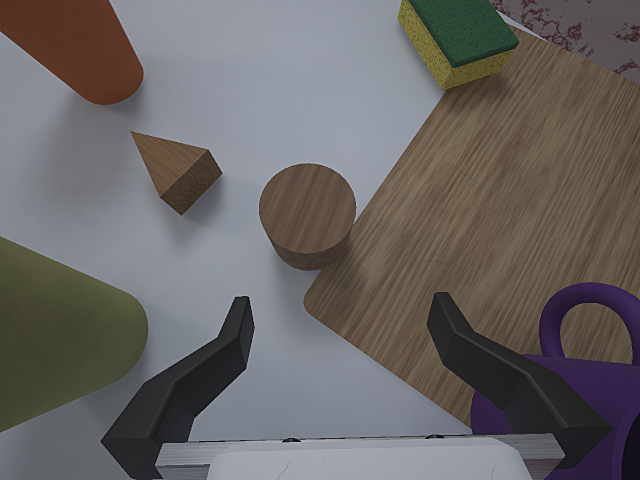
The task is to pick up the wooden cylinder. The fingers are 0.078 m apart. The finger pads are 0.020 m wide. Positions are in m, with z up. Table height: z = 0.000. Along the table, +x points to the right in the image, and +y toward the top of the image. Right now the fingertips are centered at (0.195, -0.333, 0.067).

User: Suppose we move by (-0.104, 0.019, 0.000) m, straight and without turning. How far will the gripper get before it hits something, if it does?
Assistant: About 0.045 m

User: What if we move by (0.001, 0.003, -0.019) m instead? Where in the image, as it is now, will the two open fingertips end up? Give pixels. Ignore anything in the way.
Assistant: (261, 309) and (417, 305)

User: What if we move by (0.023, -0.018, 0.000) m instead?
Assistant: (304, 357) and (489, 353)

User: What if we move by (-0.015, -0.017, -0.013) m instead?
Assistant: (224, 353) and (392, 349)

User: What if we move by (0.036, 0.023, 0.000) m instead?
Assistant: (334, 261) and (503, 258)

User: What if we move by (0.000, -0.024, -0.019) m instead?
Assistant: (257, 368) and (421, 364)
